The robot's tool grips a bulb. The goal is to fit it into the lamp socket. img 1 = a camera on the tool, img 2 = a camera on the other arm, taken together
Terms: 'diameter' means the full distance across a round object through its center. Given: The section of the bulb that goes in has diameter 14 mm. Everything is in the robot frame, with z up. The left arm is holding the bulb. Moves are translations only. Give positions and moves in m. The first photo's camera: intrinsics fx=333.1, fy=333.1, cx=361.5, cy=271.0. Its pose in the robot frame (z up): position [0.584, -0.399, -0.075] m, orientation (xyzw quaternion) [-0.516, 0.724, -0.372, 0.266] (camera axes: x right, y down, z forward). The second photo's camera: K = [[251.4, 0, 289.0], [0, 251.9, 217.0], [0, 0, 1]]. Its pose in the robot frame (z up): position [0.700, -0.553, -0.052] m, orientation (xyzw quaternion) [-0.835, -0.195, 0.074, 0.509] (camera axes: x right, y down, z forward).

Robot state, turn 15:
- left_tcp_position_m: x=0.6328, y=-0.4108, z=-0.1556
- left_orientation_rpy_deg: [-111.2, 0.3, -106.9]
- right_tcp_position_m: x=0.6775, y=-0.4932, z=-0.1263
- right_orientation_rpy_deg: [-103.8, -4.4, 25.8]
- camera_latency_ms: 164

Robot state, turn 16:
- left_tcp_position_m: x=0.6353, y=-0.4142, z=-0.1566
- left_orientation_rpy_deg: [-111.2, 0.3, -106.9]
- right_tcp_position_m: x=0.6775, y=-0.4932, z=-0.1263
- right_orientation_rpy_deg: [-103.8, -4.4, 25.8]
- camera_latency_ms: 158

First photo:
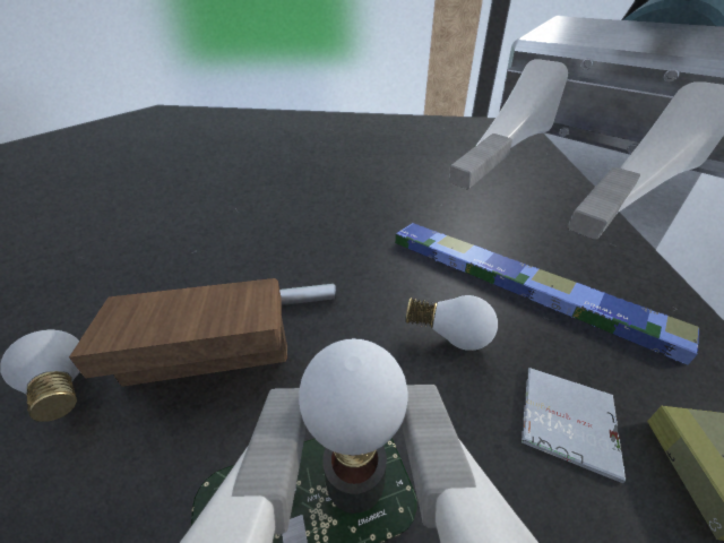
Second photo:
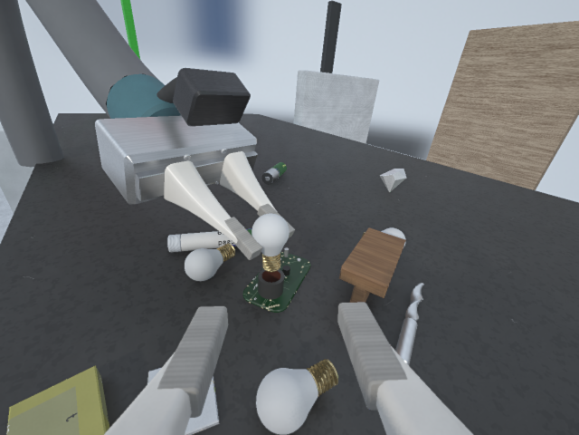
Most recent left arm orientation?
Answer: [-111.2, 0.3, -106.9]
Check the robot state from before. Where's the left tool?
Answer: x=0.6353, y=-0.4142, z=-0.1566
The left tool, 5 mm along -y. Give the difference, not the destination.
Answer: x=0.0000, y=-0.0050, z=0.0000
